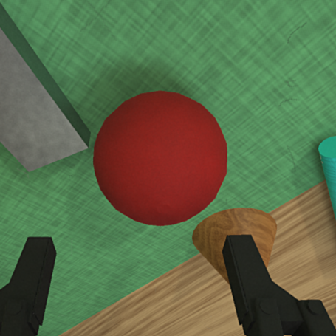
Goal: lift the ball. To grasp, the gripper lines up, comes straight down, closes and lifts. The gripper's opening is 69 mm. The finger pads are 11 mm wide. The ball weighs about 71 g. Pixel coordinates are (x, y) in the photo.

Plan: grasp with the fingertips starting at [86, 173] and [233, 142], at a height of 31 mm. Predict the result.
It's held firmly, and lifts cleanly.
